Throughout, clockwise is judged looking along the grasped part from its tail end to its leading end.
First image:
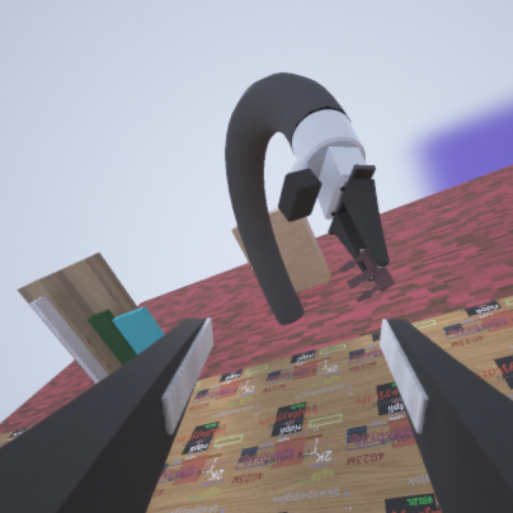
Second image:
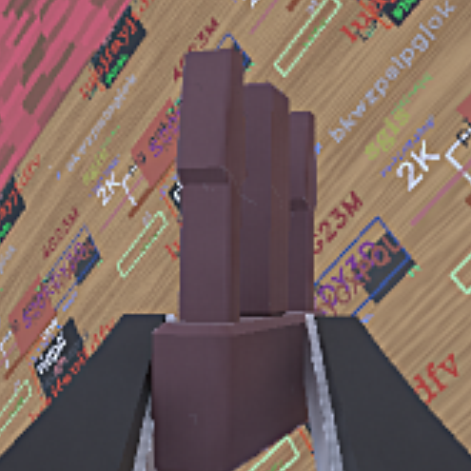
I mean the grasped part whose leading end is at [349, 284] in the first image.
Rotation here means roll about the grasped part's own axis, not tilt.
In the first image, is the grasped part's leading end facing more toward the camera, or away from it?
toward
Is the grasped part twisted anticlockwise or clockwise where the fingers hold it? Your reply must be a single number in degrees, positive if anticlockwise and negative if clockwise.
21
